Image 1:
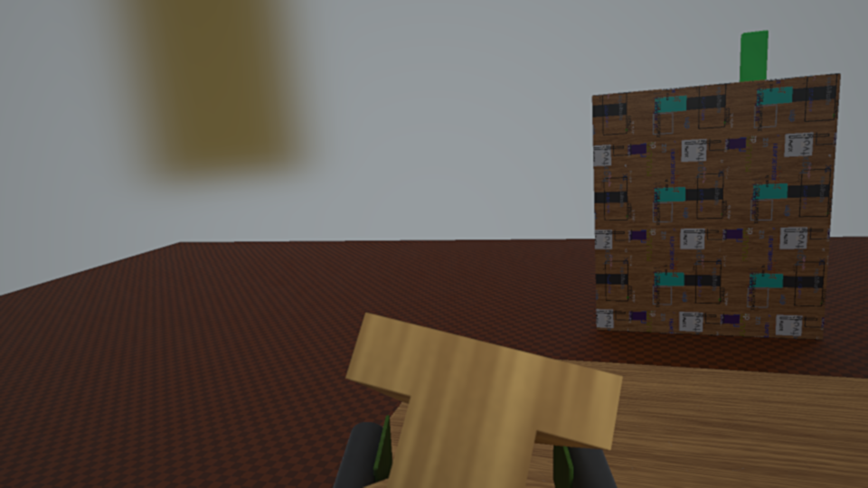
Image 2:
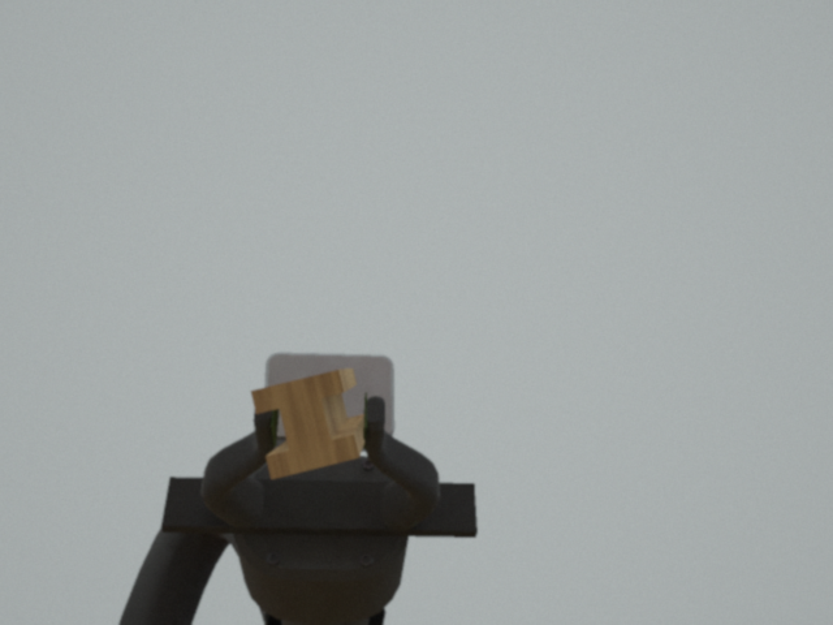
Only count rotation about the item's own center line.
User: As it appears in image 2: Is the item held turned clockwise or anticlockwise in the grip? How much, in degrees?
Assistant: 15° anticlockwise
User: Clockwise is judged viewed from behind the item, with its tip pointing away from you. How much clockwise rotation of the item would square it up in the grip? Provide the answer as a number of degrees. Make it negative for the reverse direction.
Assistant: -15
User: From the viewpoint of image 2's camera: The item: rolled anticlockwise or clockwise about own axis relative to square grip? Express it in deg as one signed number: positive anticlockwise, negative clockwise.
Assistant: 15
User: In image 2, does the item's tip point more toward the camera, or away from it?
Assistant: Toward
